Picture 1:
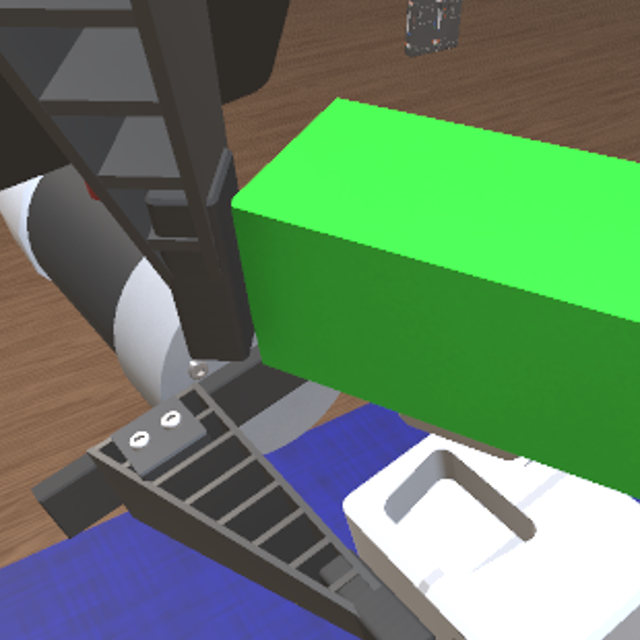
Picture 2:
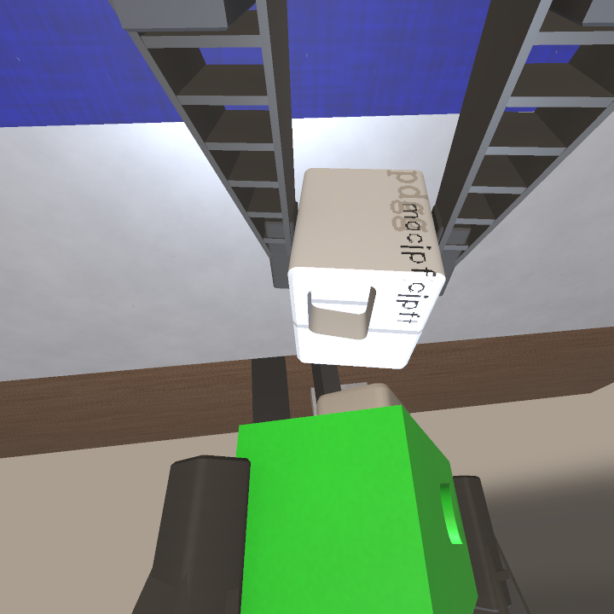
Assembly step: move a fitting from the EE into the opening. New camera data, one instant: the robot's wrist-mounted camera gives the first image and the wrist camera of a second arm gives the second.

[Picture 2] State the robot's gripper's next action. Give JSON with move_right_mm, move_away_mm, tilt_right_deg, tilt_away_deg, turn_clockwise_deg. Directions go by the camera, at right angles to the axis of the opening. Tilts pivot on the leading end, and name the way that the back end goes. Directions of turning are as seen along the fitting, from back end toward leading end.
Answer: {"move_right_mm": -6.4, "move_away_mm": -1.5, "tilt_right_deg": -4, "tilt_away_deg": -4, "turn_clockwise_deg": 24}
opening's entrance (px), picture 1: [453, 513]
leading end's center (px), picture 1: [476, 405]
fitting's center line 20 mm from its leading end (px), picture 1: [483, 305]
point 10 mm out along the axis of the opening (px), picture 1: [448, 479]
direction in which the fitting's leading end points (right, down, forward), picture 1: [0.06, 0.65, 0.76]
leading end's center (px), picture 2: [364, 403]
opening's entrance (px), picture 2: [339, 314]
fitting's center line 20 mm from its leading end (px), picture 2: [373, 504]
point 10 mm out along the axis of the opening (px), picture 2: [338, 346]
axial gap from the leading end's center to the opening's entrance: 24.0 mm
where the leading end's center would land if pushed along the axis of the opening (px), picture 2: [362, 317]
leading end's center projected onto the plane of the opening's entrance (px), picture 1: [485, 495]
